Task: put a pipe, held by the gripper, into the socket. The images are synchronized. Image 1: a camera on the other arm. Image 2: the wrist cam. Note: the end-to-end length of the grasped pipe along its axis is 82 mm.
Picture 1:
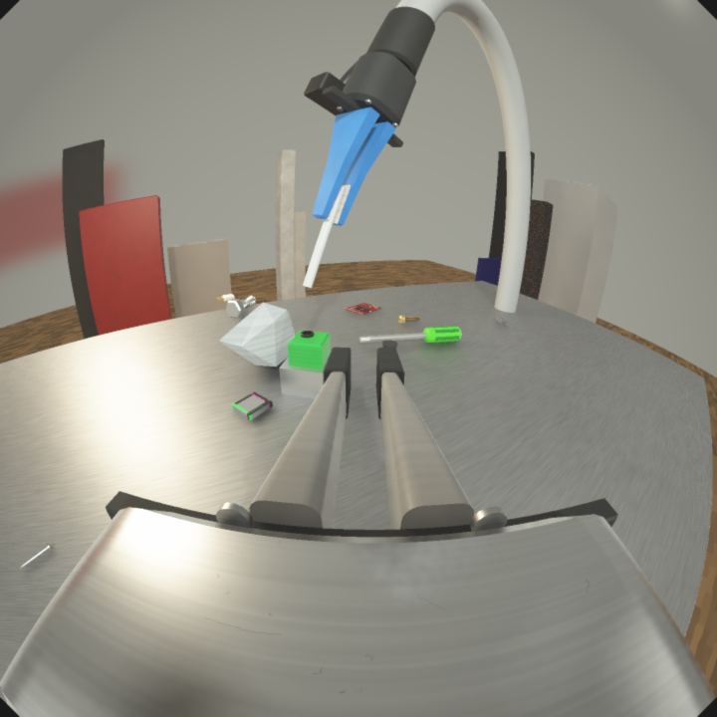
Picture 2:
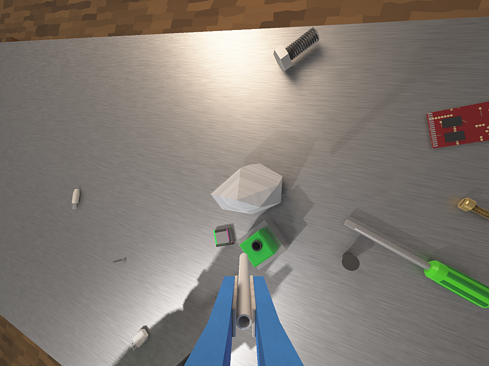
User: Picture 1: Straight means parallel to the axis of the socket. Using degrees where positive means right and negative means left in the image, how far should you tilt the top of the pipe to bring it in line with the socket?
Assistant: -18°
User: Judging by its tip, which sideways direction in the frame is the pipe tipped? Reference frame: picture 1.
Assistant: Left
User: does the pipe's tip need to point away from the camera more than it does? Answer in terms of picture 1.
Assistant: yes
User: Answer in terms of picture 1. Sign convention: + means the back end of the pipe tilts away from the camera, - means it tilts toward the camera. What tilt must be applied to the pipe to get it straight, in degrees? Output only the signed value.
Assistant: -10
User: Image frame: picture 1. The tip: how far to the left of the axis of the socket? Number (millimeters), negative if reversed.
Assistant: -0.7
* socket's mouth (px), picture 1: (307, 332)
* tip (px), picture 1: (307, 286)
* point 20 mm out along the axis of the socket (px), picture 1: (306, 309)
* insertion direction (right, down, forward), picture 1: [-0.04, 0.89, 0.45]
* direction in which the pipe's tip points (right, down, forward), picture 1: [-0.31, 0.92, 0.23]
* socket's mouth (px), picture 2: (256, 246)
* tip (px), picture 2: (244, 257)
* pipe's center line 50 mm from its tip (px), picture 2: (244, 286)
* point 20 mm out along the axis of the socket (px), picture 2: (250, 251)
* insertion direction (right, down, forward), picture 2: [0.34, 0.04, 0.94]
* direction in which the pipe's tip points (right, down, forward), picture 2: [0.00, 0.00, 1.00]
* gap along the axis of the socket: 38.2 mm
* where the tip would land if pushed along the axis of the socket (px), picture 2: (256, 246)
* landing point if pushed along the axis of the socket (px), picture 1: (308, 332)
